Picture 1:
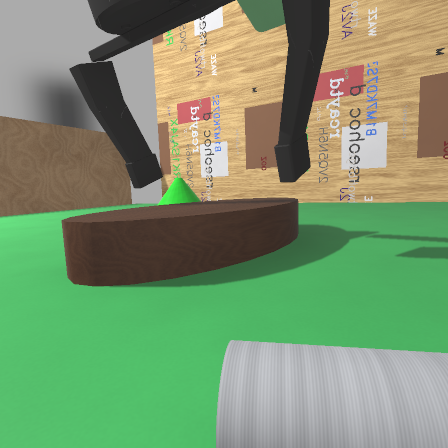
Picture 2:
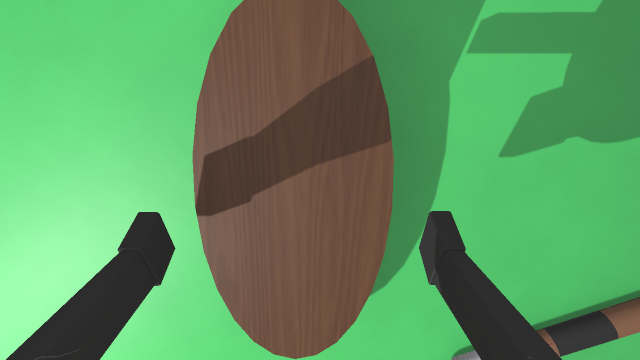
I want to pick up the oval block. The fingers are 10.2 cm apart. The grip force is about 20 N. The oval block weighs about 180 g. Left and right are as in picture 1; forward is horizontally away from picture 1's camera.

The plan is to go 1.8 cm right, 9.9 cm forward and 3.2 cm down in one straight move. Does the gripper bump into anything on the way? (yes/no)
yes
